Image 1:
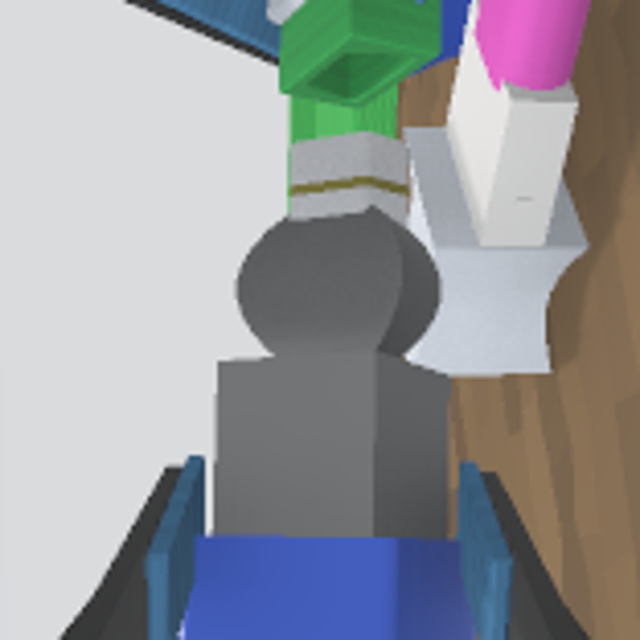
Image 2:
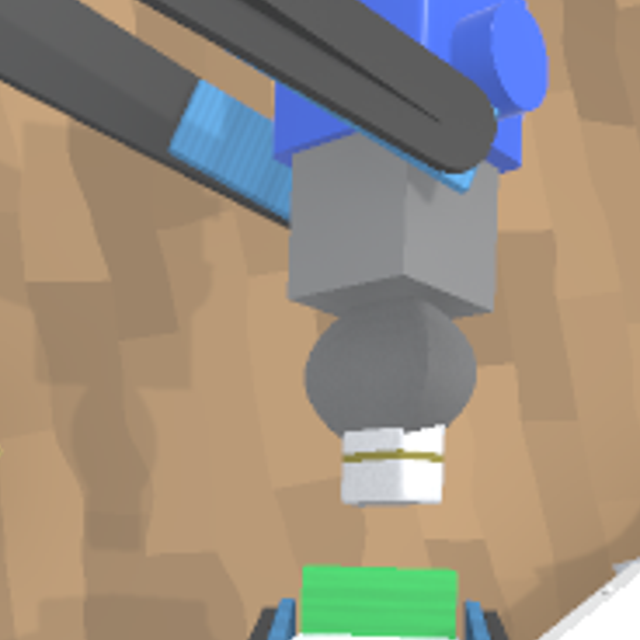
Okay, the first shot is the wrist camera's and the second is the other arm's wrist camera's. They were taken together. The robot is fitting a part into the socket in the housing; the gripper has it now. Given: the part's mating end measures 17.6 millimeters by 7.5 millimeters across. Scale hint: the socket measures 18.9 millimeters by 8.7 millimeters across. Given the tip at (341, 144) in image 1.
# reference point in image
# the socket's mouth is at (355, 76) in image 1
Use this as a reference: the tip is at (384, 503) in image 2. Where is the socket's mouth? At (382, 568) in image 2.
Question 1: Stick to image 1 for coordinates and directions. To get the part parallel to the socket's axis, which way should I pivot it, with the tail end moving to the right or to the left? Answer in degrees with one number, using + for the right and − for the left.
0
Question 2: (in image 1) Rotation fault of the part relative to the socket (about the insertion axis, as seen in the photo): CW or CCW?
CW
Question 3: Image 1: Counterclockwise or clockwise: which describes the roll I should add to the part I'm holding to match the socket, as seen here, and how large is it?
Counterclockwise, 36°.
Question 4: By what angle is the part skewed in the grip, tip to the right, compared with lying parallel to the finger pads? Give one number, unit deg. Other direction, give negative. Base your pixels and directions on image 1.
0
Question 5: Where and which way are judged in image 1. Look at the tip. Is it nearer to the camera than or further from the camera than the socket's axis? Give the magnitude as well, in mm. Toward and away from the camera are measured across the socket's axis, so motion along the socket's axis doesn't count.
0.8 mm nearer
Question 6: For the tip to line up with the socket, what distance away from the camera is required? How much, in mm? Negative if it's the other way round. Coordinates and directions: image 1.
0.8
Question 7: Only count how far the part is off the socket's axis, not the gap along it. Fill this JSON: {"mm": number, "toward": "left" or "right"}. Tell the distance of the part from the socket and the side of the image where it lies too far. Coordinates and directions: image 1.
{"mm": 1.8, "toward": "left"}
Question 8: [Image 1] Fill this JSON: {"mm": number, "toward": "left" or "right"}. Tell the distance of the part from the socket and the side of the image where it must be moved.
{"mm": 1.8, "toward": "right"}
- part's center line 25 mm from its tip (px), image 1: (338, 324)
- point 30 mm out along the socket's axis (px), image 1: (351, 288)
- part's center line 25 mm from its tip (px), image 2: (390, 343)
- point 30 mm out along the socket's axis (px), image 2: (389, 378)
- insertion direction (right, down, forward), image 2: [-0.03, 1.00, -0.02]
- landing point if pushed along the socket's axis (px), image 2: (382, 568)
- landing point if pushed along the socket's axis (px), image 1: (343, 73)
